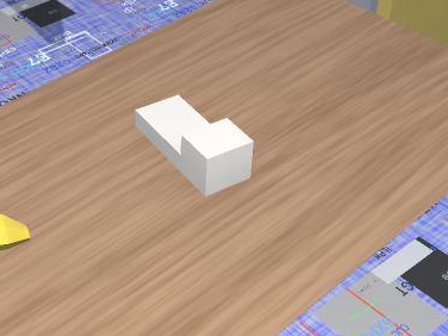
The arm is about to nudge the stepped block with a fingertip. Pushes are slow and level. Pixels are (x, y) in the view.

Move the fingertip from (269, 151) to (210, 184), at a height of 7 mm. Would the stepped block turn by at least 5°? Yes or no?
Yes
